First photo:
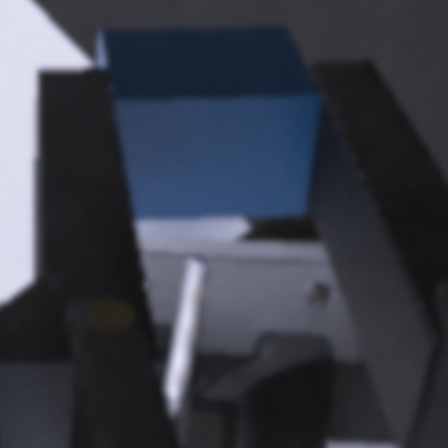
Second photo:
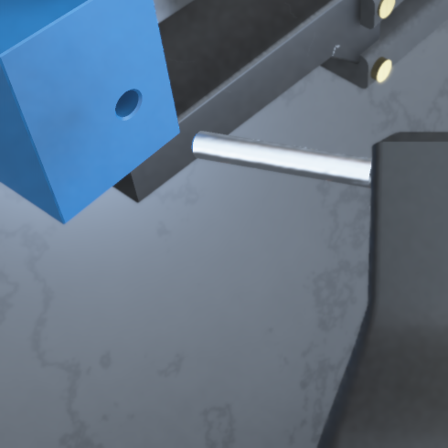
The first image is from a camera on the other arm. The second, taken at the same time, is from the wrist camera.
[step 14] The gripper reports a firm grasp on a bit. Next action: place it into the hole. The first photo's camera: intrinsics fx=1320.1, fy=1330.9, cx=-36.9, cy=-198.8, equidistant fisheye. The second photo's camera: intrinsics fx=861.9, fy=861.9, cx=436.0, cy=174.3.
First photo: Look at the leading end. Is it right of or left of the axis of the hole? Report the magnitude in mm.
Left, 1.7 mm

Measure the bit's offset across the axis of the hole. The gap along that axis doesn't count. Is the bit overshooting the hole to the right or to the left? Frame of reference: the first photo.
left

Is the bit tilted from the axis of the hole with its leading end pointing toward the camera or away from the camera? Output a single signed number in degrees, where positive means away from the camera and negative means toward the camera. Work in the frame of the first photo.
+19

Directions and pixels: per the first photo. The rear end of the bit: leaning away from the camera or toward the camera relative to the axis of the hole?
Toward

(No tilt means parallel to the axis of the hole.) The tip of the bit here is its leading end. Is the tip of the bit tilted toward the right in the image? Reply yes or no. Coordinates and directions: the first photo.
yes

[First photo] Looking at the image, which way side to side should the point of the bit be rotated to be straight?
Left

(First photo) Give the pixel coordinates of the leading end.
[200, 257]

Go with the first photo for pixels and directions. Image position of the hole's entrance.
[219, 190]

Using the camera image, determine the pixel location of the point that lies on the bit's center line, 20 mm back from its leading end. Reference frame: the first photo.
[177, 381]

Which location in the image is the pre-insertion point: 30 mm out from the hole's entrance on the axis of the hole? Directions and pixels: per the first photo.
[200, 351]

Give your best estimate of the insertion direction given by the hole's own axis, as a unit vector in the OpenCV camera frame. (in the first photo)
[0.00, -0.95, -0.30]

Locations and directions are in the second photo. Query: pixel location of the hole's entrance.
[128, 104]

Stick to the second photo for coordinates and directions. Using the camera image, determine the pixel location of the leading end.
[197, 144]

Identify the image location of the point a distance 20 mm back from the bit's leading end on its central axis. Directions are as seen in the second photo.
[358, 171]

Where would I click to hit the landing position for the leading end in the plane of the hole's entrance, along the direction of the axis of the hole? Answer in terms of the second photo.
[121, 99]

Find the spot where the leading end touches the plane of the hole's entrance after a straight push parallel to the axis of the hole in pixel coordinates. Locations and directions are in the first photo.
[208, 188]

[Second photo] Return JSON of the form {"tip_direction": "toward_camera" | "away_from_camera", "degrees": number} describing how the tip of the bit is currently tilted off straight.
{"tip_direction": "toward_camera", "degrees": 3}

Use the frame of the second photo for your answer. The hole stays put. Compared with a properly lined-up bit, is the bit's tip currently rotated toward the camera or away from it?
The tip is rotated 3° toward the camera.
